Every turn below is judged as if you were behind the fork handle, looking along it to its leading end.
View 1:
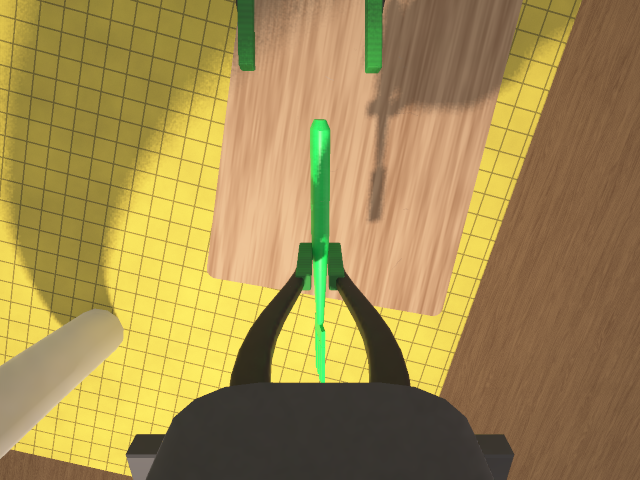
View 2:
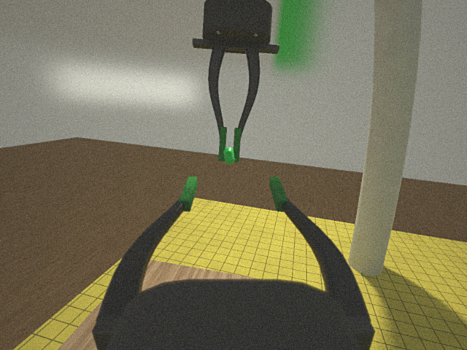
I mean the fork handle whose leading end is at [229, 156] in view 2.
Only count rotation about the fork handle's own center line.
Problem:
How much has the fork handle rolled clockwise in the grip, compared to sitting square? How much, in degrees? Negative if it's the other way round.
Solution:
11
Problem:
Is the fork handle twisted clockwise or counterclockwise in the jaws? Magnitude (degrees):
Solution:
11° clockwise
